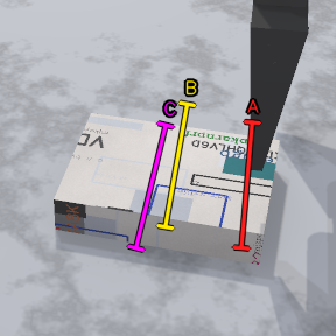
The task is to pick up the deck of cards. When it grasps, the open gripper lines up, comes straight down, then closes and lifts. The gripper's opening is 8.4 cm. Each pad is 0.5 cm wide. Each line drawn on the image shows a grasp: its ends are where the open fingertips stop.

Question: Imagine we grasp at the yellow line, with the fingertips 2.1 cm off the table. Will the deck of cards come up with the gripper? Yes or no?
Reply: No
